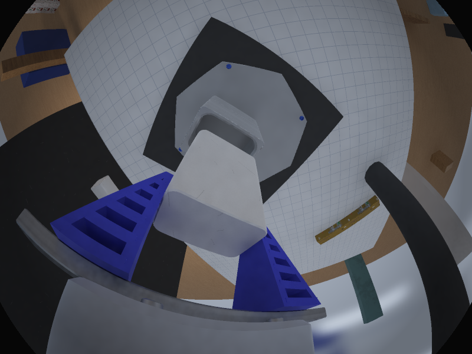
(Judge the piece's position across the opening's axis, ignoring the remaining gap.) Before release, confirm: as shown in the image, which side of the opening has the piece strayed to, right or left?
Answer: Right
